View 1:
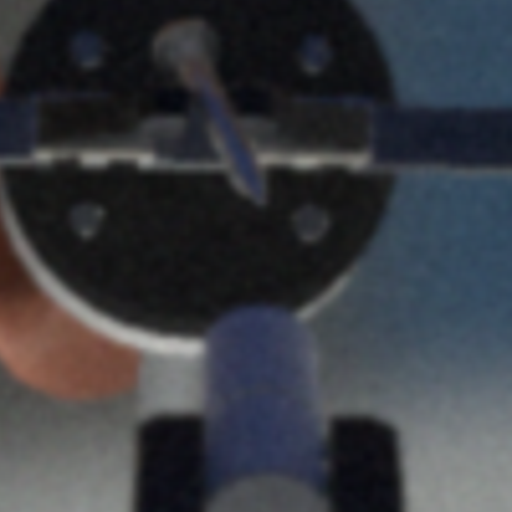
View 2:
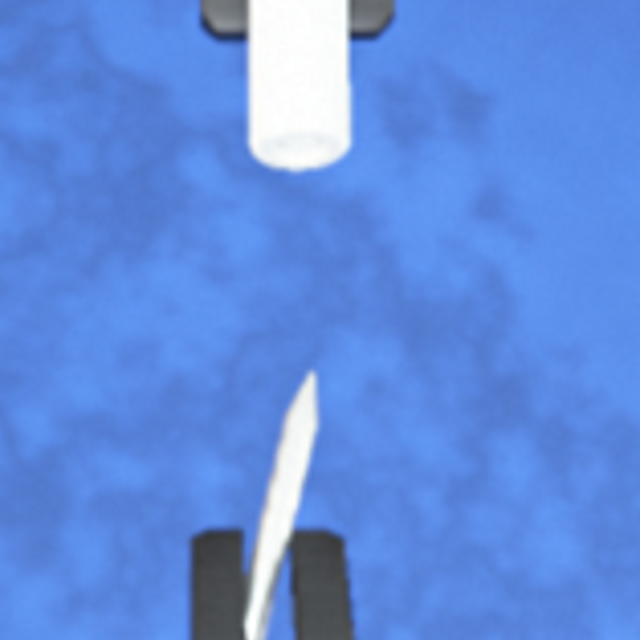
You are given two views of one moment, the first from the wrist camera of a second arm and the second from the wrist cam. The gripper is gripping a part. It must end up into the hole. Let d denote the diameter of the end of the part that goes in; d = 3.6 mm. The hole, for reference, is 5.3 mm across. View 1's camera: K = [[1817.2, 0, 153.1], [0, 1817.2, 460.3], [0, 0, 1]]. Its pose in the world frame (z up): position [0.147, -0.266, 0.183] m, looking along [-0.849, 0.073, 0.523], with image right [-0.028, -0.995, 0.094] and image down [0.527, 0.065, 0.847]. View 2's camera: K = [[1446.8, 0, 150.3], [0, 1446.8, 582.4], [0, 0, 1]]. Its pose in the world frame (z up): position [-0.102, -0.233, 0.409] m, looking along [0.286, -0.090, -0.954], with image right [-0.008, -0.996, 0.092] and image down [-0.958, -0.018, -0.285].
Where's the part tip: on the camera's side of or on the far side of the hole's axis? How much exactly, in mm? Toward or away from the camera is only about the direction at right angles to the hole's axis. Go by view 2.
0 mm
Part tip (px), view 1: (261, 202)
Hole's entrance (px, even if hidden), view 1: (258, 349)
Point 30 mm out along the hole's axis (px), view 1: (249, 183)
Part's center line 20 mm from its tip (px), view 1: (214, 109)
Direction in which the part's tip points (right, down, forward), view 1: [0.23, 0.64, -0.73]
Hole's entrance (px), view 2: (299, 149)
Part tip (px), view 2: (312, 374)
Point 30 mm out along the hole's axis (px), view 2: (301, 404)
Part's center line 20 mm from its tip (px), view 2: (270, 545)
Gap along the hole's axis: 27 mm
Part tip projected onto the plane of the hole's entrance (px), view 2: (310, 148)
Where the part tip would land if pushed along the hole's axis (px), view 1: (270, 351)
